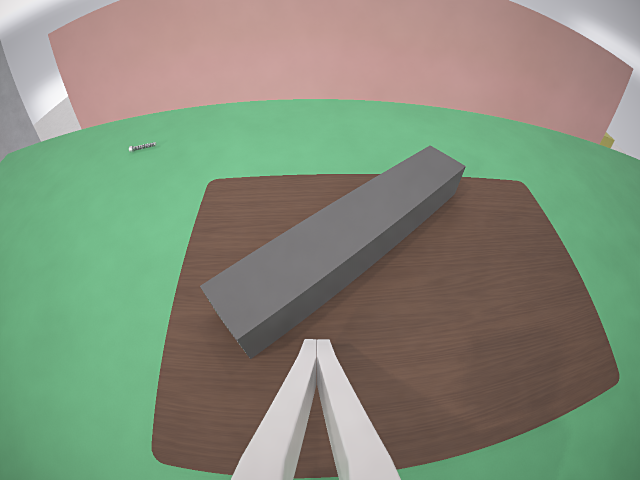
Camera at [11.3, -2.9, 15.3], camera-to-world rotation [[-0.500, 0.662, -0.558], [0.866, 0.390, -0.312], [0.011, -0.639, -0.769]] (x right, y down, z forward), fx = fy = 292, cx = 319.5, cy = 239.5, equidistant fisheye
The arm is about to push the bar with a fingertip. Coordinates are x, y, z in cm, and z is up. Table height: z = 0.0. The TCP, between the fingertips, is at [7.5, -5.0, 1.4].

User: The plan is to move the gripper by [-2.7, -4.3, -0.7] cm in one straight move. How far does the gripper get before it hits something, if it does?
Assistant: About 1.6 cm
